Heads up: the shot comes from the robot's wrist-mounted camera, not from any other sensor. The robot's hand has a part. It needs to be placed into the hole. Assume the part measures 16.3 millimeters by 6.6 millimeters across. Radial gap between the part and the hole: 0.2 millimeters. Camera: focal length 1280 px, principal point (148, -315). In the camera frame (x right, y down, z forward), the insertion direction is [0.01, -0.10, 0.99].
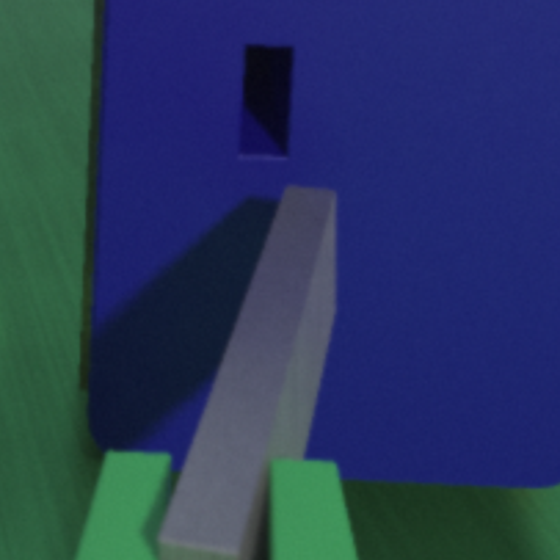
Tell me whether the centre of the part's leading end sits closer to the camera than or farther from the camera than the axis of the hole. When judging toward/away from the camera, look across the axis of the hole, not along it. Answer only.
Farther
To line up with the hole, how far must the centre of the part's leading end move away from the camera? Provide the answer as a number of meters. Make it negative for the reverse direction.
-0.0150
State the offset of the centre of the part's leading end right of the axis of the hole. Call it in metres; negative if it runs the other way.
0.0022
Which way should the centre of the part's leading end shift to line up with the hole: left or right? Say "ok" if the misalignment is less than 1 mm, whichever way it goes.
Left
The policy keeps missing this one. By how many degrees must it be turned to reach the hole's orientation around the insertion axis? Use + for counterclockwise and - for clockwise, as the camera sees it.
-3°
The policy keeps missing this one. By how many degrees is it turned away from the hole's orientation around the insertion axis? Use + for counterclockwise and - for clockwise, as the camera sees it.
3°
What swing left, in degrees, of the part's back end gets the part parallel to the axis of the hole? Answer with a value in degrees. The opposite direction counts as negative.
-12
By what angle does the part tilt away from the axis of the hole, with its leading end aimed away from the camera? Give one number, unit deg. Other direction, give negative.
8
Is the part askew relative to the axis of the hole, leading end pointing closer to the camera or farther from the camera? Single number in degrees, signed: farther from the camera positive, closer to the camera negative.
8
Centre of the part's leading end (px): (311, 247)
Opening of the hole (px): (266, 102)
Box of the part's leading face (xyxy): [286, 185, 335, 310]
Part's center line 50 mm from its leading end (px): (248, 469)
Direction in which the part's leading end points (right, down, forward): [0.25, -0.01, 0.97]
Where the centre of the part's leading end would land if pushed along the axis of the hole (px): (300, 195)
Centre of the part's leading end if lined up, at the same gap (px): (274, 146)
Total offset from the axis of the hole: 0.0151 m
